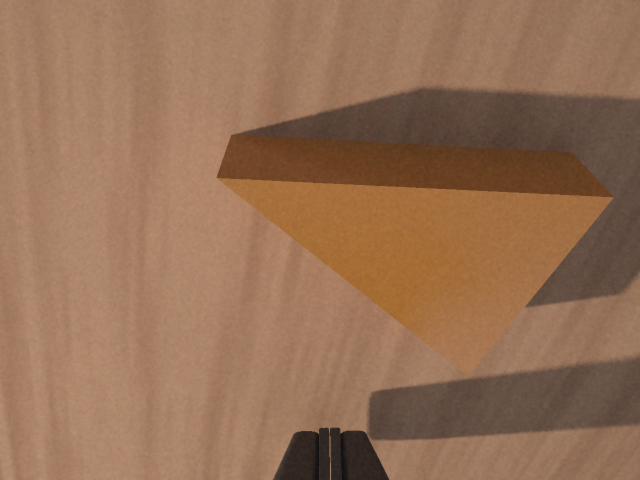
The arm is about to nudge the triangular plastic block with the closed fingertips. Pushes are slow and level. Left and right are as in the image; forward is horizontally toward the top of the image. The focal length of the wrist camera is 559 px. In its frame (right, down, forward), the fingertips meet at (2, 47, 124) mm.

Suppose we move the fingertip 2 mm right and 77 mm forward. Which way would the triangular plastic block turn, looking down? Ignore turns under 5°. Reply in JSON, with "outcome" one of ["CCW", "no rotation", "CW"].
{"outcome": "CW"}
